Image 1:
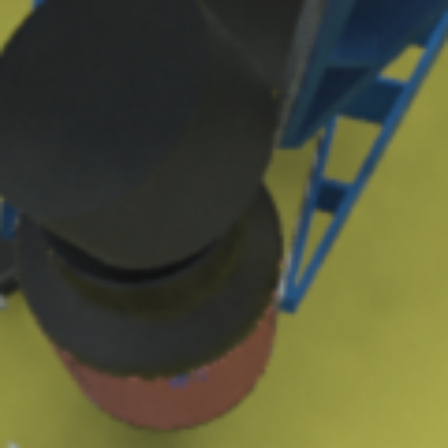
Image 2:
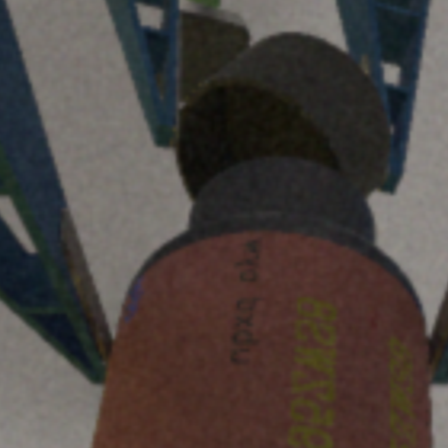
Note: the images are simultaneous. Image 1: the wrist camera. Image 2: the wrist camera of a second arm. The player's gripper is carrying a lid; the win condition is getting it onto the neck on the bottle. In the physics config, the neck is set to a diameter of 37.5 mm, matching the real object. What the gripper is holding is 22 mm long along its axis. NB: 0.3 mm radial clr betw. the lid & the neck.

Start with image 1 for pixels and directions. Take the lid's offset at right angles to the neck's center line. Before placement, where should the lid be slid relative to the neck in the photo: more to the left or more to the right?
It should be slid more to the left.
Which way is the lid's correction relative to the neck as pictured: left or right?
Left
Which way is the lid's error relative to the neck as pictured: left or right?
Right
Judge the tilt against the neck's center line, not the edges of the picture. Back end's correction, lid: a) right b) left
a
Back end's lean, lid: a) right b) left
b
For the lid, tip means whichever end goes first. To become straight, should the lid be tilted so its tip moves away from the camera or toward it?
It should be tilted so its tip moves away from the camera.
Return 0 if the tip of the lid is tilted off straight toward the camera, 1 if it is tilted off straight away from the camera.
0
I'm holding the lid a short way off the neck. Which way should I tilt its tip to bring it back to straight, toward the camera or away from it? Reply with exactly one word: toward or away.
away
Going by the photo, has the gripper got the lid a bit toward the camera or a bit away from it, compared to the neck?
A bit toward the camera, 2 mm.
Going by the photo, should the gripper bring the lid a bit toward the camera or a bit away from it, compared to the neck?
A bit away from the camera, 2 mm.
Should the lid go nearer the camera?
No
